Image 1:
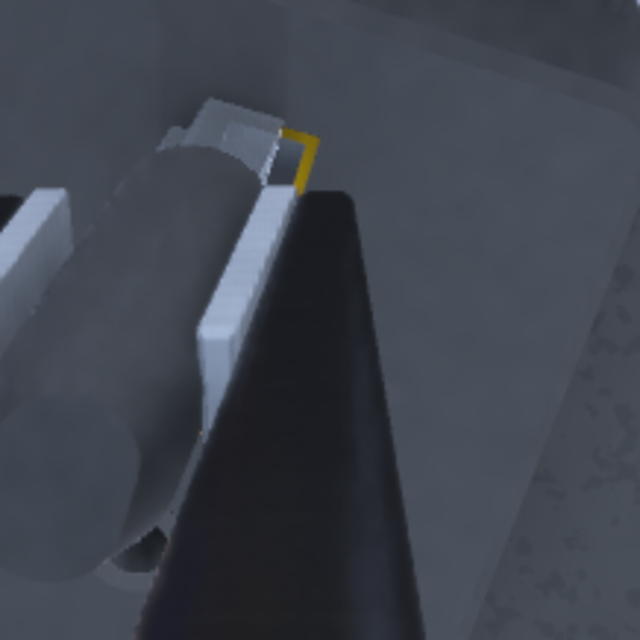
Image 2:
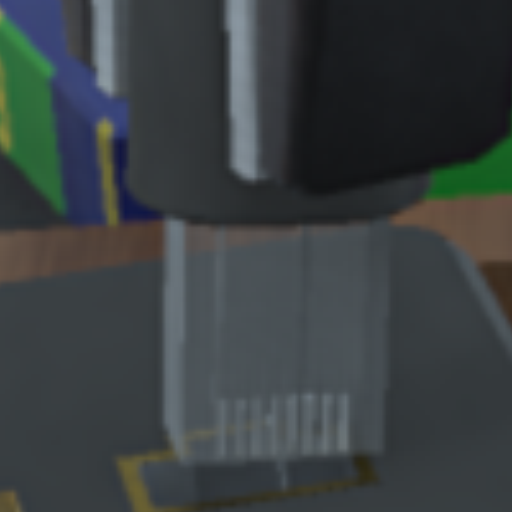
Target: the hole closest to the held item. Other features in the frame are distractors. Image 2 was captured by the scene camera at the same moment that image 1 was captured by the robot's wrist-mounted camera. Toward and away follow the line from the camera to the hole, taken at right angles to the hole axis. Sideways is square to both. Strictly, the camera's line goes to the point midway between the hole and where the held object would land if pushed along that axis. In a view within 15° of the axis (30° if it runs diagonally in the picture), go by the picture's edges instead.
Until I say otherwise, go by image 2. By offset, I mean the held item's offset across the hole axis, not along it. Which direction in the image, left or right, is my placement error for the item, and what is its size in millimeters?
Right, 1.6 mm
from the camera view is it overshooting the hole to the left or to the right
to the right
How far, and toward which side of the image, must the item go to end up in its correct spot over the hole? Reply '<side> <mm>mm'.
left 1.6mm
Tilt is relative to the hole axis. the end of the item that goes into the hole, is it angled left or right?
left
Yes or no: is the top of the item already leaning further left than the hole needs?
no
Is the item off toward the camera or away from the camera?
away from the camera
